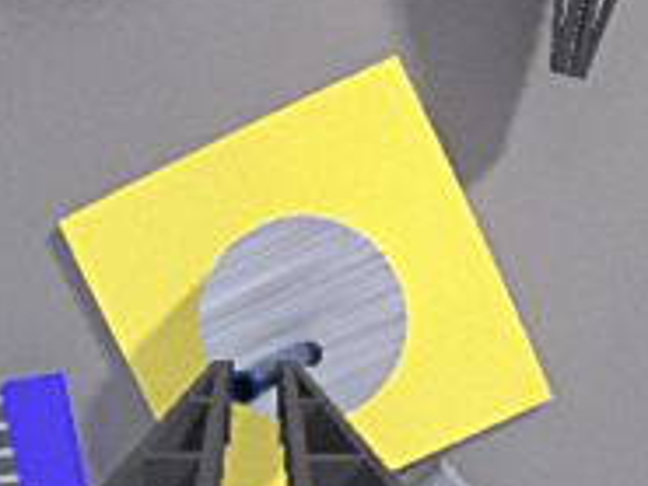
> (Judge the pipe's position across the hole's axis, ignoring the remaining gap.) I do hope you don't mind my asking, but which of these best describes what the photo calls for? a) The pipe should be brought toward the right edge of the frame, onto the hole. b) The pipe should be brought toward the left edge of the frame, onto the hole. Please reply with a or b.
a
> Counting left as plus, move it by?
-2.7 mm
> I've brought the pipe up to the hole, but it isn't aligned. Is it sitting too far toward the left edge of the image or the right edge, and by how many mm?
The left edge, 2.7 mm
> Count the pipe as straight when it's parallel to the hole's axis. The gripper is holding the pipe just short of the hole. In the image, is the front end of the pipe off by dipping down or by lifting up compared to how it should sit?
down
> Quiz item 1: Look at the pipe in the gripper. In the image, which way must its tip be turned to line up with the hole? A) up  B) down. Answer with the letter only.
A
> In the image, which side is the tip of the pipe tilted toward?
Right
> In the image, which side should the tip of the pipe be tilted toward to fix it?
Left
